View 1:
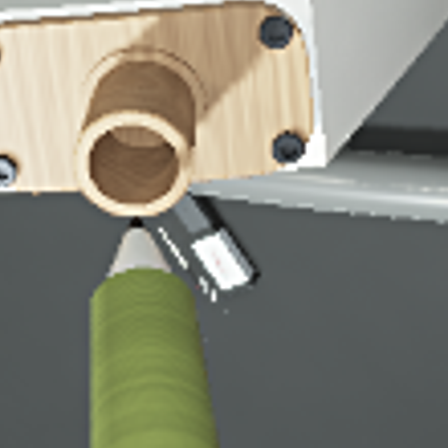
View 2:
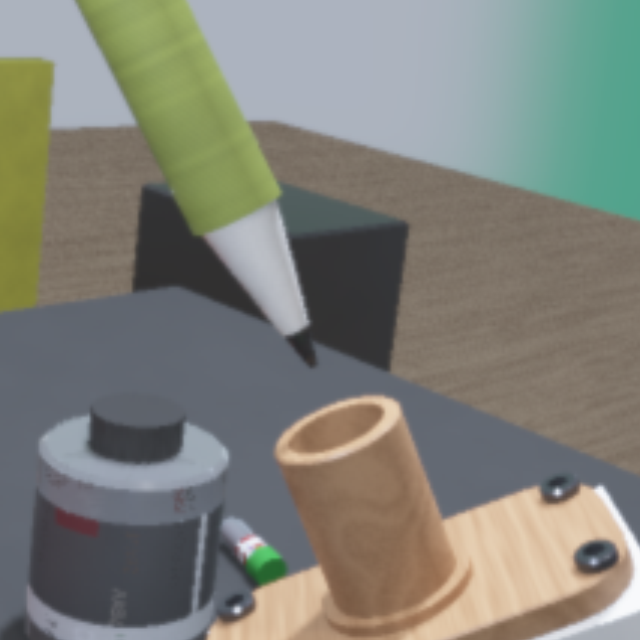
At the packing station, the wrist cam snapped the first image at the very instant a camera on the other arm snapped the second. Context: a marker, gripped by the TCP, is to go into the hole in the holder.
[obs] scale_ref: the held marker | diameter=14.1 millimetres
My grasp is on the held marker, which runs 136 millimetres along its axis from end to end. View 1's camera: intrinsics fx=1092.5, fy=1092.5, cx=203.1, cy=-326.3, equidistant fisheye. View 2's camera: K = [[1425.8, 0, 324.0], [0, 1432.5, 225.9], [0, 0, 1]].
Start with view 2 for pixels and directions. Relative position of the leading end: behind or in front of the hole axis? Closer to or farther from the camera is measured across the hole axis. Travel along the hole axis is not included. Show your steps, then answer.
View 2: leading end at (313, 366), hole at (336, 428)
View 1: leading end at (136, 219), hole at (133, 165)
Let g be the gap along the axis, d the offset away from view 2's camera, and s the offset to the right in view 2
s ≈ 0.2 mm
In view 2 it looks 9.6 mm out along the axis: 0.93 g + 0.36 d = 9.6
In view 1 it looks 8.6 mm out along the axis: 0.42 g + 0.86 d + 0.31 s = 8.6
Solving: g = 8.0 mm, d = 6.0 mm
Answer: Behind
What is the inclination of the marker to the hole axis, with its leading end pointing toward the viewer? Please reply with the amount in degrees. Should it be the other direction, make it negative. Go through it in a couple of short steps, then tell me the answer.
If it were straight, the marker would be seen about 71° from end-on
It's seen about 75° from end-on
Its tail end leans 75 - 71 = 4° away from the viewer, so its leading end points toward the viewer
Answer: 4
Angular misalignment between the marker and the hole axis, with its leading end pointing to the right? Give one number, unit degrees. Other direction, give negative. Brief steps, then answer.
Leading end at (313, 366)
50 mm back along its center line: (160, 59)
If it were straight, that would be at (190, 47)
The difference has a component of 32.4 px to the left
At about 7.12 px/mm, that's 32.4 / 7.12 = 4.6 mm
Its tail end leans asin(4.6 / 50) = 5° that way, so its leading end points to the right
Answer: 5
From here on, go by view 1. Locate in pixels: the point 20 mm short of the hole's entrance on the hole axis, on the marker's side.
(123, 221)
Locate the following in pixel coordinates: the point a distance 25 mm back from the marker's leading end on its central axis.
(143, 307)
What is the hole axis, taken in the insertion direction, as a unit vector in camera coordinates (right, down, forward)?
[0.01, 0.02, 1.00]
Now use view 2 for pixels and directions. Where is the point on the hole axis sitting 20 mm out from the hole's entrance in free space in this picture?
(288, 304)
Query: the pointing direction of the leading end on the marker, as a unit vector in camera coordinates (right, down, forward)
[0.43, 0.88, 0.18]
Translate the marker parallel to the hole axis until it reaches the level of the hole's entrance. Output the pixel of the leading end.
(332, 413)
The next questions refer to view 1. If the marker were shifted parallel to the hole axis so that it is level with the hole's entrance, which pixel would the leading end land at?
(139, 198)
